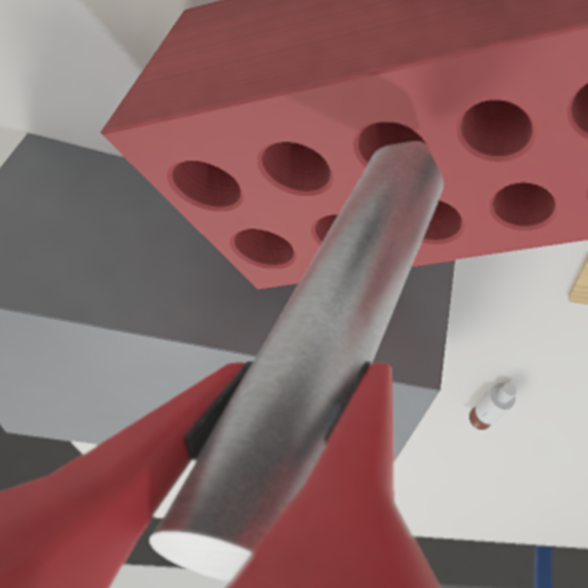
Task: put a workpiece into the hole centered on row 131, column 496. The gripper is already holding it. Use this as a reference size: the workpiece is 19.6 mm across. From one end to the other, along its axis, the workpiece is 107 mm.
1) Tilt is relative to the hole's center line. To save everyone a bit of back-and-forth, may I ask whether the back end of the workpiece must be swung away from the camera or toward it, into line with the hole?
Away

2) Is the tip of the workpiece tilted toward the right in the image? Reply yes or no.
yes

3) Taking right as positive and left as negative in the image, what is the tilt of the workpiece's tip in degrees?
9.1°

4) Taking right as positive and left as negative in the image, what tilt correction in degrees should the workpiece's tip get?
-9.1°

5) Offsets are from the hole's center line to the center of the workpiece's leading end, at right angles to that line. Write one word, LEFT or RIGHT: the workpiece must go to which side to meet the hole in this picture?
RIGHT

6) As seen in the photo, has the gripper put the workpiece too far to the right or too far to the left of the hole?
It has put it too far to the left.

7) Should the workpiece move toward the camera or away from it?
toward

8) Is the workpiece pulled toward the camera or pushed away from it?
pushed
